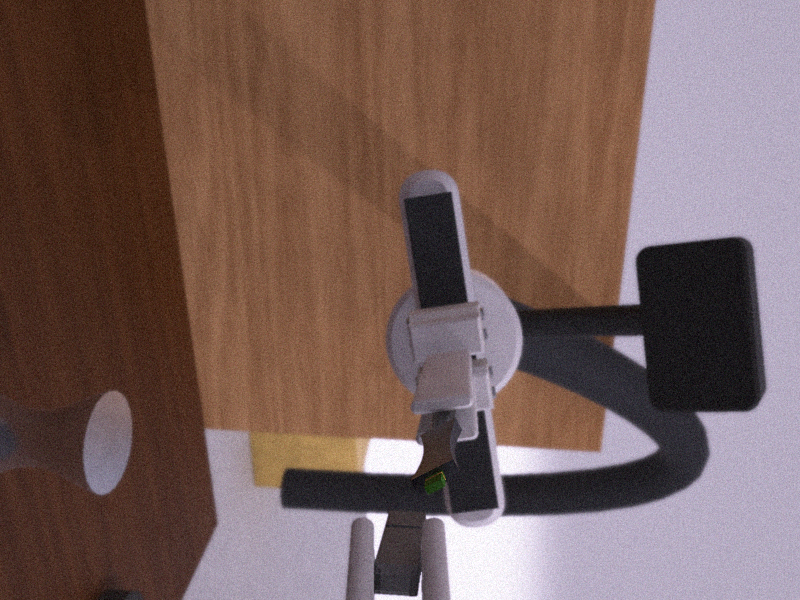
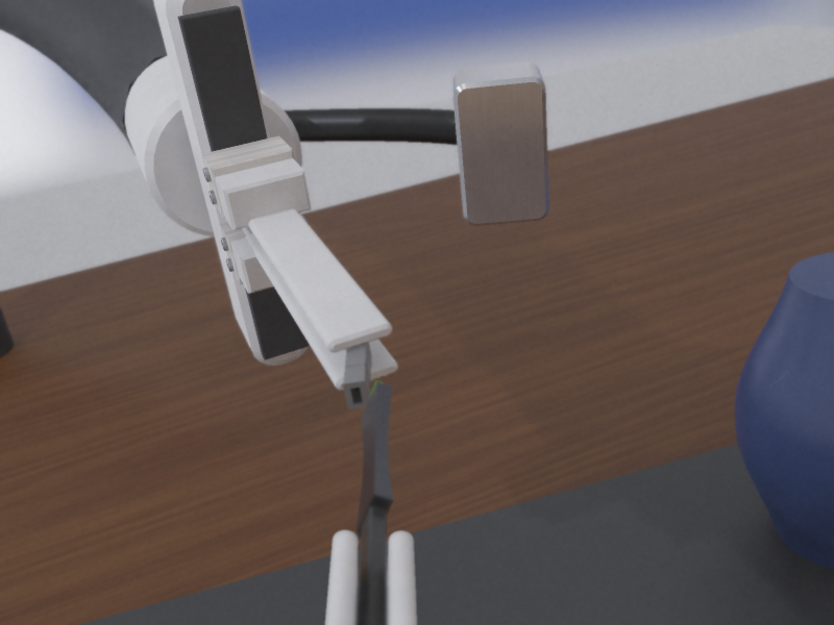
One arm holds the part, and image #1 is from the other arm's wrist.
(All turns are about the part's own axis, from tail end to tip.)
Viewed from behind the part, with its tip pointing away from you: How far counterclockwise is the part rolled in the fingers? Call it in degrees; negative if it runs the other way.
-19.2

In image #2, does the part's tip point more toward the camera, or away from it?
away

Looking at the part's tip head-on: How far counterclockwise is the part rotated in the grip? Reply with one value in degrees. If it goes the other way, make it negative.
19.2

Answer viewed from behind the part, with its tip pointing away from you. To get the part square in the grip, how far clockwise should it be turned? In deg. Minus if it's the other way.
-19.2
